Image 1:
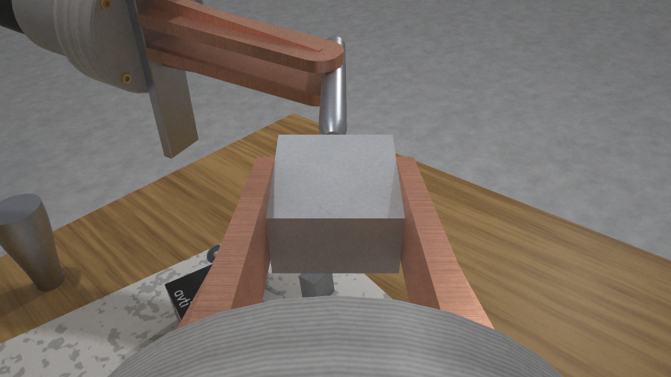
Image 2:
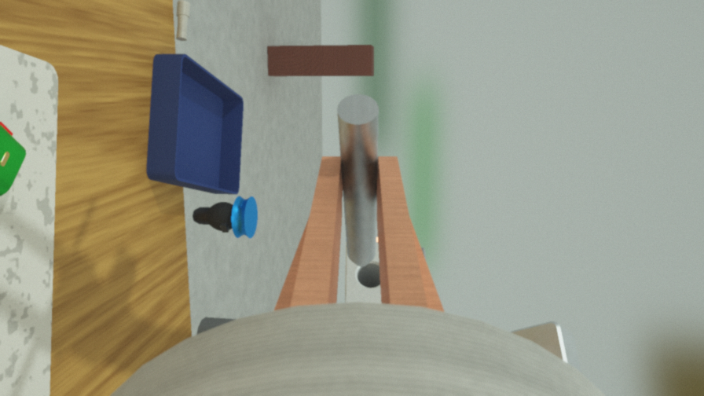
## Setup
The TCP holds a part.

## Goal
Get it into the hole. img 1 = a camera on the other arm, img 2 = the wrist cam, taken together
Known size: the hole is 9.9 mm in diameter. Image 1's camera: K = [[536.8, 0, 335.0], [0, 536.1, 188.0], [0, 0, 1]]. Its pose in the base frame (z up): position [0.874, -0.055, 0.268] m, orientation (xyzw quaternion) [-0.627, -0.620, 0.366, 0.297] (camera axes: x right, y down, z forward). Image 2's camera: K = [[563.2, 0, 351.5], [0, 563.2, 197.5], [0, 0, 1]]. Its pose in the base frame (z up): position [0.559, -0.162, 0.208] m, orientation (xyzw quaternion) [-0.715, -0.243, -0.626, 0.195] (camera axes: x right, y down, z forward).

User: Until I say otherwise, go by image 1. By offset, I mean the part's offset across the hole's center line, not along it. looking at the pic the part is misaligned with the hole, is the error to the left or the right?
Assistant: to the left
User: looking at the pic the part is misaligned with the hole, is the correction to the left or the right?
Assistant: to the right
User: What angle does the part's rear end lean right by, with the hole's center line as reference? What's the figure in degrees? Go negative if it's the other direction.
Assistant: 0
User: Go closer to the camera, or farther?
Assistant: Closer.
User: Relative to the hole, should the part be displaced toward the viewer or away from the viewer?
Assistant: Toward the viewer
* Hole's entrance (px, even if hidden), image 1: [343, 161]
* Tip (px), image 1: [332, 138]
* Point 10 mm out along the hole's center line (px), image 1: [342, 141]
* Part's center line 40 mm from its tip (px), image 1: [333, 80]
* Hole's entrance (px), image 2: [370, 274]
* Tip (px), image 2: [361, 260]
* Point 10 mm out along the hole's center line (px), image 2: [371, 261]
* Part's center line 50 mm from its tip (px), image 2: [359, 168]
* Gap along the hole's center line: 17.1 mm
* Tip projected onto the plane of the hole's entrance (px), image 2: [361, 282]
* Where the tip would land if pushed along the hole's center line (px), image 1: [332, 170]
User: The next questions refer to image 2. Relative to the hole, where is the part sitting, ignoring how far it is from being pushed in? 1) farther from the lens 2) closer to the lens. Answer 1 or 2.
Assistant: 2
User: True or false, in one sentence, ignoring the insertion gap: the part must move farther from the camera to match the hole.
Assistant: True, it must move farther from the camera.
